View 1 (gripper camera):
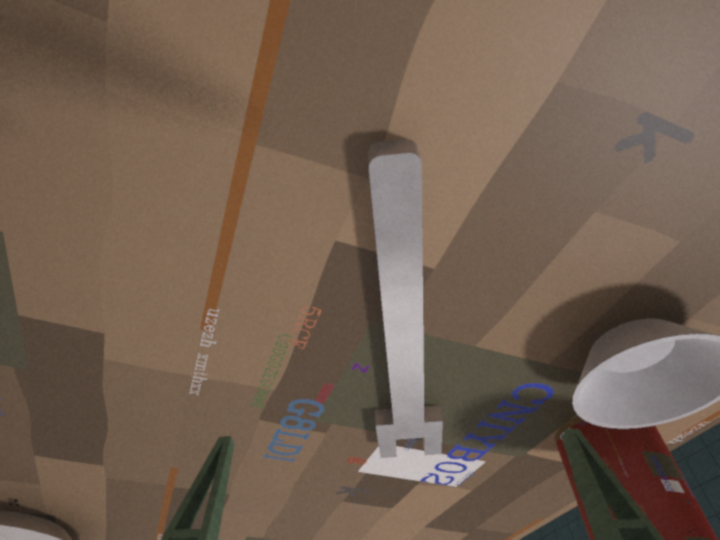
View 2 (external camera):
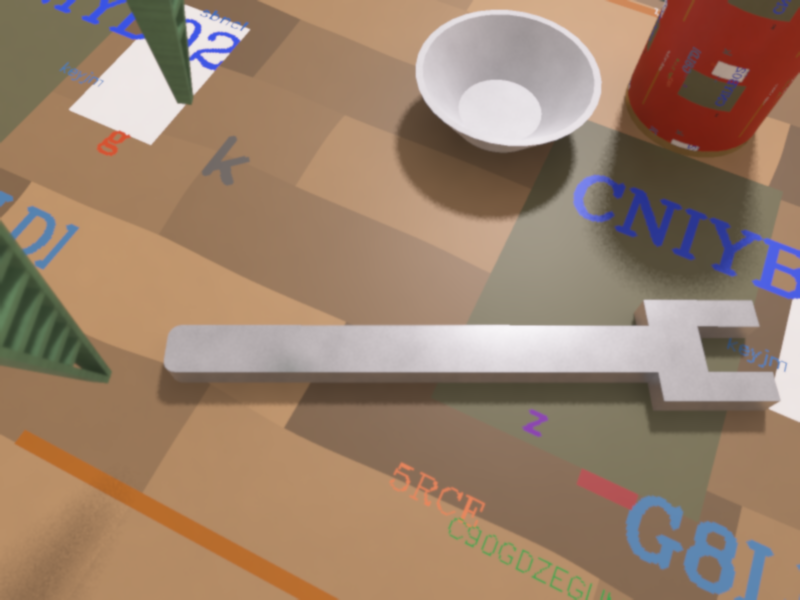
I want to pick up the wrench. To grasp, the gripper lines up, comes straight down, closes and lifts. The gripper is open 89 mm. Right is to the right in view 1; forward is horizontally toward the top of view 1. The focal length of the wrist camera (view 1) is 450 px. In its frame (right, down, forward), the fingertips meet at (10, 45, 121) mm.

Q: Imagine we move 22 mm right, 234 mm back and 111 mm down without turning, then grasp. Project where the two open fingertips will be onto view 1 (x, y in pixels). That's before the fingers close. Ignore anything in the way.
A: (343, 453) and (454, 451)

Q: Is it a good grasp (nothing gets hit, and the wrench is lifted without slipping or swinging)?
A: No.
